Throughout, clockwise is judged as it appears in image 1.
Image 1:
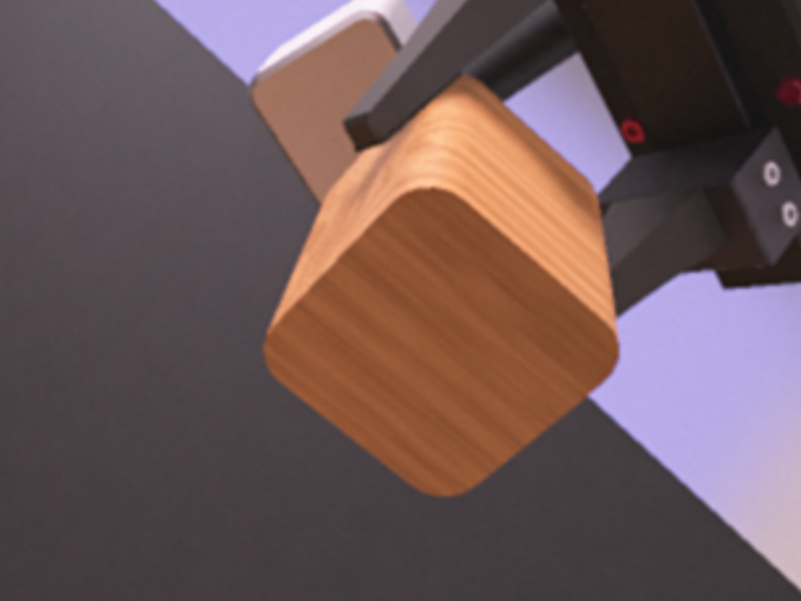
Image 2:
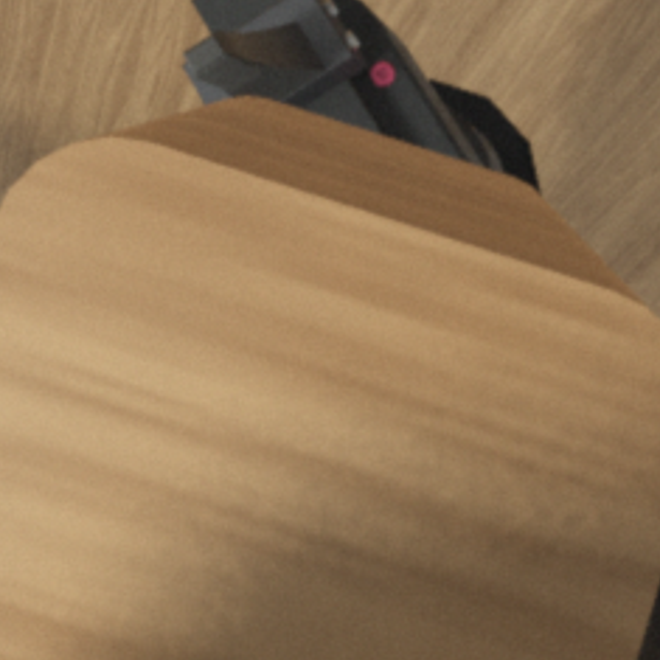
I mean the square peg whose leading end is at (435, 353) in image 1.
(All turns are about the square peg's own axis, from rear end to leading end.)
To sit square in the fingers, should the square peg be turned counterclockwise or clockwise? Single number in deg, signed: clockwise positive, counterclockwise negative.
19.0
